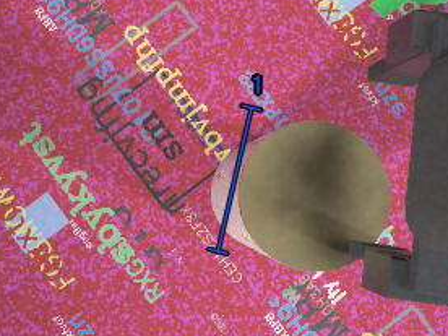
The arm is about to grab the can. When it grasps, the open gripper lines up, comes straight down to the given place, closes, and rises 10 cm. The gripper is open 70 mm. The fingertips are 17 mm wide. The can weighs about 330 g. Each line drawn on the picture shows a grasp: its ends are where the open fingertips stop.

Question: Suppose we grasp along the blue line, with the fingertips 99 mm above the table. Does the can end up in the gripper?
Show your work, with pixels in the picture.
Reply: Open fingertips: (217, 251) and (251, 107)
Way in: clear.
The fingers overlap it by 23 mm from their tips.
They meet a corner or a slope.
That's too steep for friction to hold.
Answer: No.
